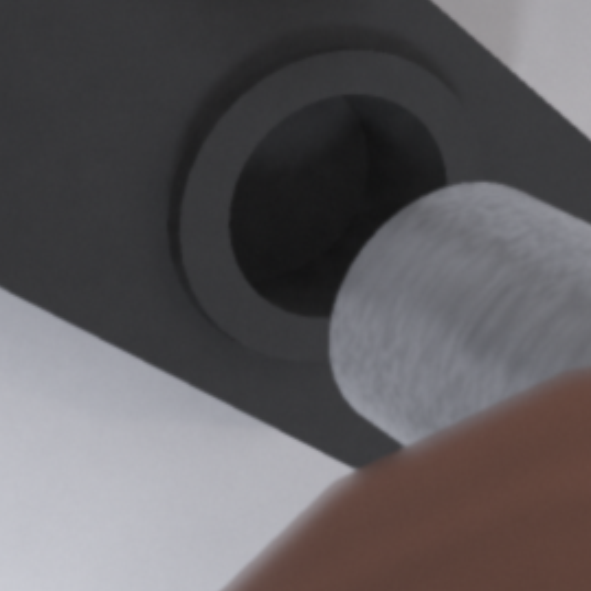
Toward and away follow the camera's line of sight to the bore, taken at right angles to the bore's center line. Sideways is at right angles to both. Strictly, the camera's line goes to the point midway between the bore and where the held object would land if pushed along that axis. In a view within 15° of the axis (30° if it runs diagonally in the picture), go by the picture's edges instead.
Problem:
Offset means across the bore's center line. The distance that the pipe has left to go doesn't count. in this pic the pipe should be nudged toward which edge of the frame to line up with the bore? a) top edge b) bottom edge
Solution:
a
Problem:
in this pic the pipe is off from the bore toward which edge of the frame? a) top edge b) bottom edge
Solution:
b
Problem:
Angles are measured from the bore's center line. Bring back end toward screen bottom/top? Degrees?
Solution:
Toward screen top, 4.4°
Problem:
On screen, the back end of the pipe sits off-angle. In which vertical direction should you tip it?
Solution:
Up
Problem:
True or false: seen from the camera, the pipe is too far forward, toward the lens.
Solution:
True
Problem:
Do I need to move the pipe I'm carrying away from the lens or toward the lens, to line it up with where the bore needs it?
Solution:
I need to move it away from the lens.
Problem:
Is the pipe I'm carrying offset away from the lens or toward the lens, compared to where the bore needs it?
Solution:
It's offset toward the lens.
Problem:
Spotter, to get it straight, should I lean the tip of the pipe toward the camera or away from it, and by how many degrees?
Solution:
Away from the camera, 2.4°
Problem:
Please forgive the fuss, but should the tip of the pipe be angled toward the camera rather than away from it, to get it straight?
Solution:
No
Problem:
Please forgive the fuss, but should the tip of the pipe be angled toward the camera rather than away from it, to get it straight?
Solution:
No
